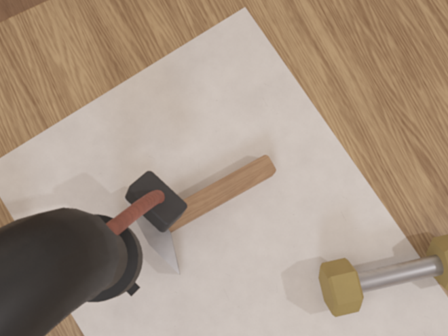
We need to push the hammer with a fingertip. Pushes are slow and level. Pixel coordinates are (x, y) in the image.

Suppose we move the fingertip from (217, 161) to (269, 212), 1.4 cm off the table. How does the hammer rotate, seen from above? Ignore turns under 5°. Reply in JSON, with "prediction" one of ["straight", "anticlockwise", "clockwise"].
{"prediction": "clockwise"}
